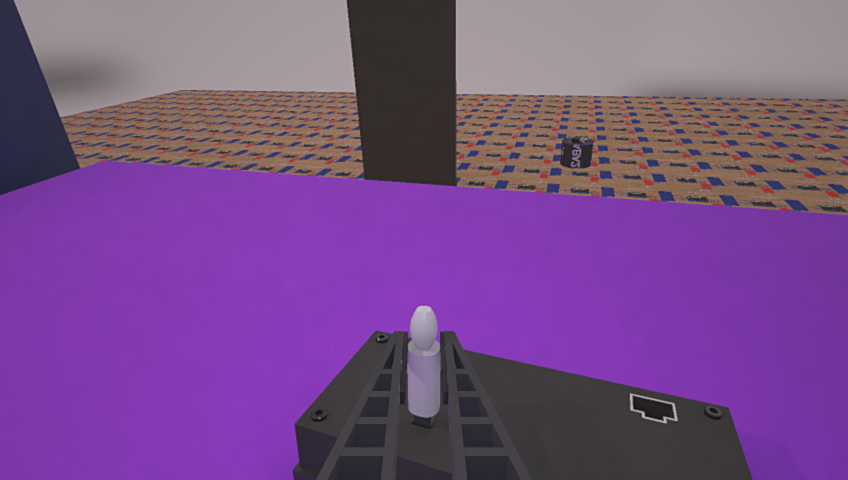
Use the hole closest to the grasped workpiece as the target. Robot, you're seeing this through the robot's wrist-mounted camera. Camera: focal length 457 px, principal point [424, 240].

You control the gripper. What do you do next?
It's lined up and straight, so slide it straight in.

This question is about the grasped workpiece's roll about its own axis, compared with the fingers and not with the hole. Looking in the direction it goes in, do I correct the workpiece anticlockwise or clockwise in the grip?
anticlockwise

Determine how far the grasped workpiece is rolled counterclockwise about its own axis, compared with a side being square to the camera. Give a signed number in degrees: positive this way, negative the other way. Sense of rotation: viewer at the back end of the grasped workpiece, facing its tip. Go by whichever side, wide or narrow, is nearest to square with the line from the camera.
-21
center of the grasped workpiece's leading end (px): [424, 422]
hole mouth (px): [423, 422]
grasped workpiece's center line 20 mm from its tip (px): [423, 369]
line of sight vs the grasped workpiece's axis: 47 deg

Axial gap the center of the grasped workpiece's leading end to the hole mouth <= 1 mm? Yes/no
yes
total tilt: 0 deg
